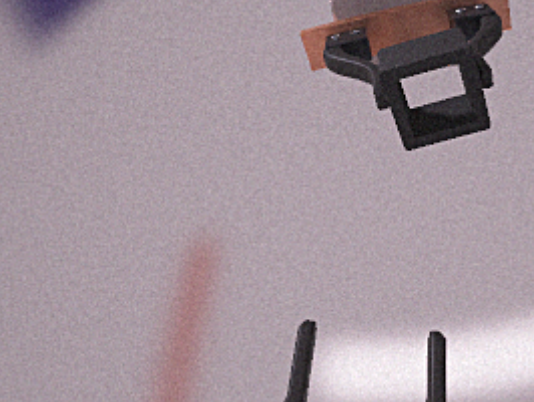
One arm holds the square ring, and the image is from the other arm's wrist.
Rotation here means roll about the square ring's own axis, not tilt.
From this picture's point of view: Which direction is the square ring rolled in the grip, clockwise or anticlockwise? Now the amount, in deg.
Anticlockwise, 6°
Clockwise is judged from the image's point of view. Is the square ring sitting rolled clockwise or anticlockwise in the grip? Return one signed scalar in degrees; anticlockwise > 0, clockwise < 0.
+6
